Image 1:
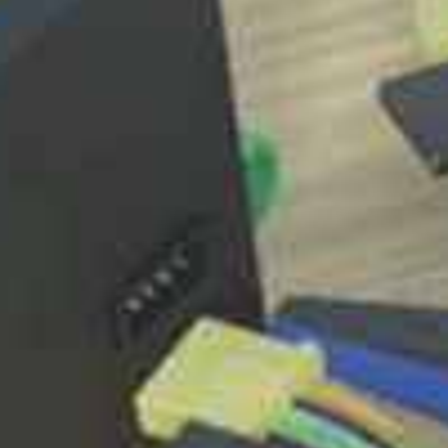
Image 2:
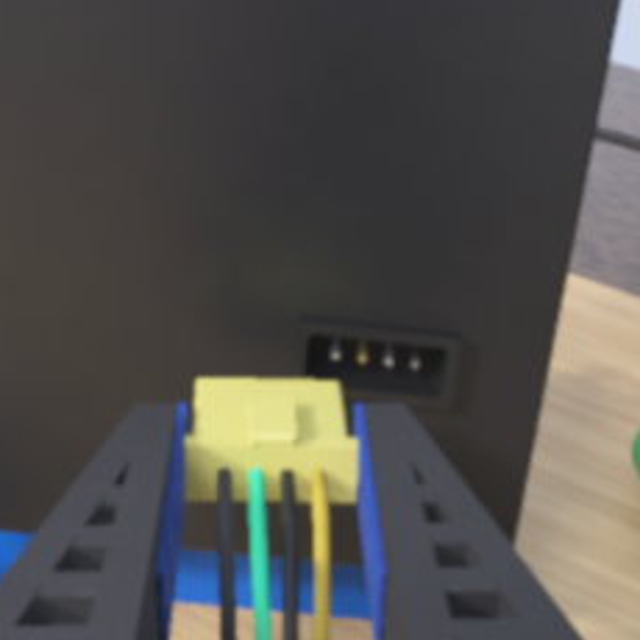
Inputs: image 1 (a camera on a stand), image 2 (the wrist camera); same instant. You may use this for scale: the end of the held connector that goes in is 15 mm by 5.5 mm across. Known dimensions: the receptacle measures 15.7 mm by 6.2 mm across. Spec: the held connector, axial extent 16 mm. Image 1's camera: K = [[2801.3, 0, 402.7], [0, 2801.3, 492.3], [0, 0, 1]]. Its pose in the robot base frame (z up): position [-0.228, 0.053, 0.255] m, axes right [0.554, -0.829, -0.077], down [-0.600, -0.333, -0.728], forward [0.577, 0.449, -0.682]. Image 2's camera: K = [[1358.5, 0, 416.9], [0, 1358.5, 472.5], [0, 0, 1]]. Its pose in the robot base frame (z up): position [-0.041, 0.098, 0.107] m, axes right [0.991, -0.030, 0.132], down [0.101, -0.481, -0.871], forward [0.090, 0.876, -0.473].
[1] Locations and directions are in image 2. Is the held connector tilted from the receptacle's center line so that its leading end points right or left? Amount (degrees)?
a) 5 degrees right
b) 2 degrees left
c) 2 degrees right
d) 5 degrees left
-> d
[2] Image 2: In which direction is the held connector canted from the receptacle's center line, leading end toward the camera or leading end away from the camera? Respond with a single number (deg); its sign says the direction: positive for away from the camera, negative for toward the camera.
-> 0
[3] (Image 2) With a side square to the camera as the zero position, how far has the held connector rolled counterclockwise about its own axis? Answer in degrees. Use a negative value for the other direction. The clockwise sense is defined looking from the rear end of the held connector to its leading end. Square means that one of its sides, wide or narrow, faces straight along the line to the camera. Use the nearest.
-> -4
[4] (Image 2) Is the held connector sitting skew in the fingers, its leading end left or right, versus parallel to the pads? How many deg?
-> 1 degree left
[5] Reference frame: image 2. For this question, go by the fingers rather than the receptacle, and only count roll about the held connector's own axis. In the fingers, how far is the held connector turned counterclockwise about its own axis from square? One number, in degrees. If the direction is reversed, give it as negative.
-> -2
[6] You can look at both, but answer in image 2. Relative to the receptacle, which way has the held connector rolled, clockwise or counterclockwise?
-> Counterclockwise
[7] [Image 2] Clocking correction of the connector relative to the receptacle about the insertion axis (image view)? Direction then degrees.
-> CW 3 deg
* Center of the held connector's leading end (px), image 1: (172, 373)
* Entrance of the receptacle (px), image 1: (168, 287)
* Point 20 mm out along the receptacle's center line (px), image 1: (303, 338)
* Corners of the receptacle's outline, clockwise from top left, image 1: (125, 304), (204, 231), (210, 271), (132, 344)
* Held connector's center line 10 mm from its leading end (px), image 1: (244, 396)
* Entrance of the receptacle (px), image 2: (375, 366)
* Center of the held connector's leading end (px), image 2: (268, 401)
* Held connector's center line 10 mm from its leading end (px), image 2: (270, 446)
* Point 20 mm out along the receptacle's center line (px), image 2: (376, 449)
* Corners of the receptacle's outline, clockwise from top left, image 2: (308, 333), (448, 348), (441, 398), (303, 383)
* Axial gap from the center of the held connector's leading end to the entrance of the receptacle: 8.9 mm
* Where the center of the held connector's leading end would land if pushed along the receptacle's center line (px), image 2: (273, 367)
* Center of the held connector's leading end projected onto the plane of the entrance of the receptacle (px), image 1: (112, 350)
